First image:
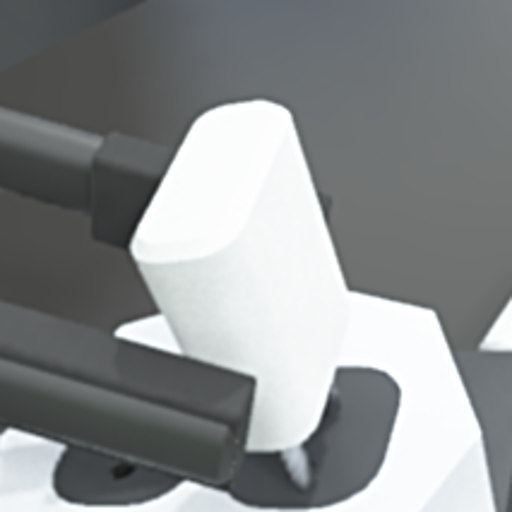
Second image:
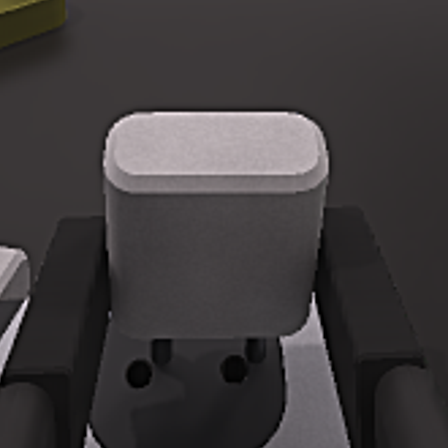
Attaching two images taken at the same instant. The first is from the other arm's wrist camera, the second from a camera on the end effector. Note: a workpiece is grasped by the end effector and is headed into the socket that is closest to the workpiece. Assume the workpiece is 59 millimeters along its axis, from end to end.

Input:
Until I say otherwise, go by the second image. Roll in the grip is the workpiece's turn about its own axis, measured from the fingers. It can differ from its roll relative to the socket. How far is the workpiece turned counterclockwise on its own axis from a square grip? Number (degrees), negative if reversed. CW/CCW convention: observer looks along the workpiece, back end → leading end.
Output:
0
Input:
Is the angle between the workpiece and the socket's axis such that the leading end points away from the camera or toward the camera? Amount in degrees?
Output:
Away, 2°
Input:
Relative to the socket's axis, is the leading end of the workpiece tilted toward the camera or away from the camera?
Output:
Away
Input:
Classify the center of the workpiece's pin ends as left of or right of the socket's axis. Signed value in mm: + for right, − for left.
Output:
+4
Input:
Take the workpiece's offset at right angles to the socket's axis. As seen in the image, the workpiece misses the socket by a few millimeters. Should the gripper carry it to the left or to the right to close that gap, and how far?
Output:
To the left, 4 mm
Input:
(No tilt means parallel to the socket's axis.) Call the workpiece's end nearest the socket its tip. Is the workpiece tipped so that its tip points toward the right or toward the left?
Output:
Its tip points toward the left.
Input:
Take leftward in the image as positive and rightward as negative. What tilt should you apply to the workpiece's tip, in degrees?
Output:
-2°
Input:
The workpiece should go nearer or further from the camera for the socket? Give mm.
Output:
Nearer, 3 mm.
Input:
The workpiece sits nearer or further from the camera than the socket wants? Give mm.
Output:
Further, 3 mm.
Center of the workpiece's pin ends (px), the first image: (319, 447)
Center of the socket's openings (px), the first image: (312, 433)
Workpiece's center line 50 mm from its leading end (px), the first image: (228, 218)
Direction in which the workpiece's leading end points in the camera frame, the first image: [0.27, 0.64, 0.72]
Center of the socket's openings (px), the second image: (186, 371)
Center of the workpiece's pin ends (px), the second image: (208, 354)
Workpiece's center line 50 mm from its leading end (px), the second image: (215, 178)
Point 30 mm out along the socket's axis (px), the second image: (182, 267)
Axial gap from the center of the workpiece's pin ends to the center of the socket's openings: 1 mm
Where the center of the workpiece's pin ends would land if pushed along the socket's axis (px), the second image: (208, 356)
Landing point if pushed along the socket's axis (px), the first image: (320, 449)
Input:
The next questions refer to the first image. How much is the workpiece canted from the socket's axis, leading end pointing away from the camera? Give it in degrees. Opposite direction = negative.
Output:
+1
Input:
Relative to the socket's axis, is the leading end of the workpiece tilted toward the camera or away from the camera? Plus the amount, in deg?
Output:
Away, 1°
